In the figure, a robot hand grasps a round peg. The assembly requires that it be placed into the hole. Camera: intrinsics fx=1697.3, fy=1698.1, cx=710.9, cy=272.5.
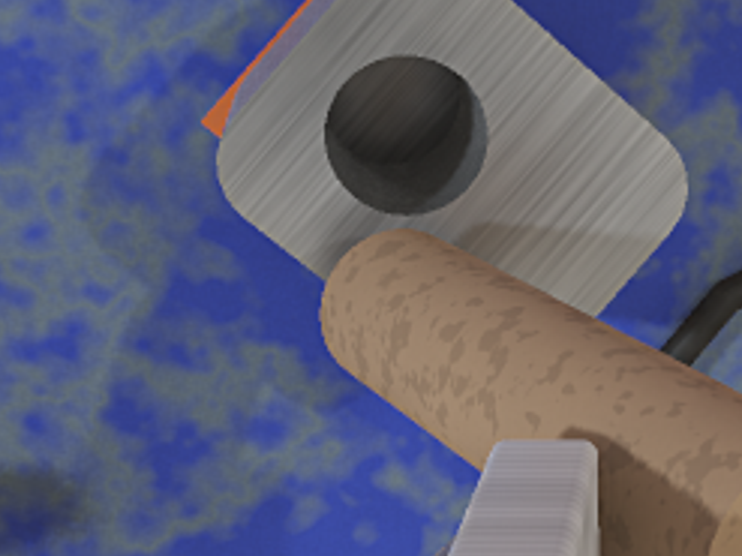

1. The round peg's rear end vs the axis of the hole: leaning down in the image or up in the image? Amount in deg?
Down, 2°

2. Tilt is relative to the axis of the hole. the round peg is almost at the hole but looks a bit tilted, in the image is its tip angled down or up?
its tip is angled up.

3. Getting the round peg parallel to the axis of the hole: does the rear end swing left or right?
Left

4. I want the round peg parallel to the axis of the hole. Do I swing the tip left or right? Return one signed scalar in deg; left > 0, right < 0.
-19

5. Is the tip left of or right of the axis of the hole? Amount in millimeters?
Left, 2.6 mm

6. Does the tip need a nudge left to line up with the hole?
No

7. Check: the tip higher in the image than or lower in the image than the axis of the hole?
Lower

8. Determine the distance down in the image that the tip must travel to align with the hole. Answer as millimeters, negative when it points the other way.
-19.9
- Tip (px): (397, 307)
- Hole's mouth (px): (407, 136)
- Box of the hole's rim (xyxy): [324, 55, 487, 215]
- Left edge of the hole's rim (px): (324, 139)
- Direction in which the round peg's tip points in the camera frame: [-0.54, -0.23, 0.81]

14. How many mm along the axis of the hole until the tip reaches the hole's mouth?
Unclear from nearly end-on: probably 2 to 25 mm. A look from the side would help.
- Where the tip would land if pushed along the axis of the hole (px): (393, 287)
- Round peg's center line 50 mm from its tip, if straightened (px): (423, 429)
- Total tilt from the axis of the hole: 20°
